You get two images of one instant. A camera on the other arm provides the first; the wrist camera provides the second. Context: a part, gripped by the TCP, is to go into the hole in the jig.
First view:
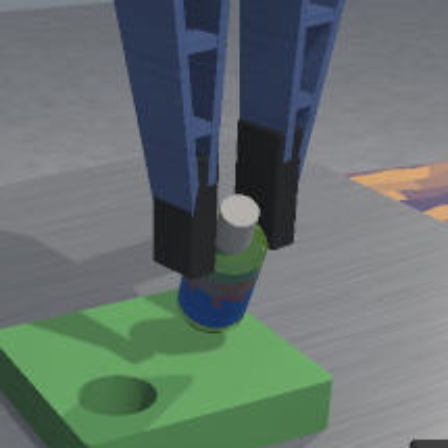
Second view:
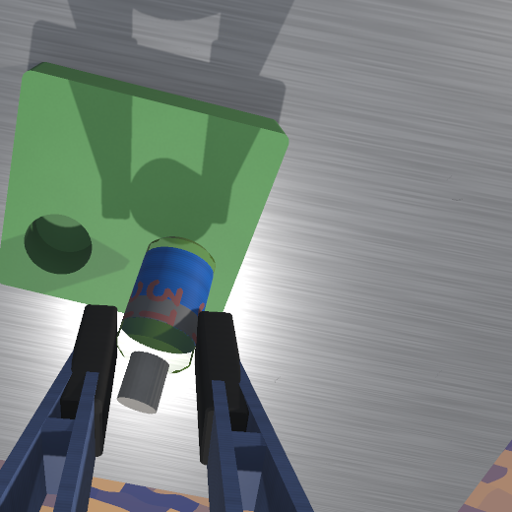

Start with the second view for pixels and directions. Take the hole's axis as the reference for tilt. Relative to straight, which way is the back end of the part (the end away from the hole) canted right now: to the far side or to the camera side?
Far side
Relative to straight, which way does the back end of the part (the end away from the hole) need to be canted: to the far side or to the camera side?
Camera side
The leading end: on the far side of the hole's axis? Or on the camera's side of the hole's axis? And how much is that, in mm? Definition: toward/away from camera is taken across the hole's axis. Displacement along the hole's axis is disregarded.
camera's side, 13.5 mm
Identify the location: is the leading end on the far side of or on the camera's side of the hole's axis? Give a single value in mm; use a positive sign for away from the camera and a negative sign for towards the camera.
-13.5
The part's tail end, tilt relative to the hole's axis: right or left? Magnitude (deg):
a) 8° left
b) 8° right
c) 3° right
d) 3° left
a
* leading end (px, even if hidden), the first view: (210, 307)
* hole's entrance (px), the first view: (117, 395)
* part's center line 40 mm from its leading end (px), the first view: (235, 224)
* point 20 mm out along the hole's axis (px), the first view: (115, 331)
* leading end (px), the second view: (182, 253)
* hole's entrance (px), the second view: (58, 245)
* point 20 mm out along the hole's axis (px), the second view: (43, 278)
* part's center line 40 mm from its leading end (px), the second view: (143, 382)
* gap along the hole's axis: 12.2 mm
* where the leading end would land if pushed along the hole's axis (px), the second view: (181, 234)
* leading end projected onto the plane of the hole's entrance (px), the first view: (208, 344)
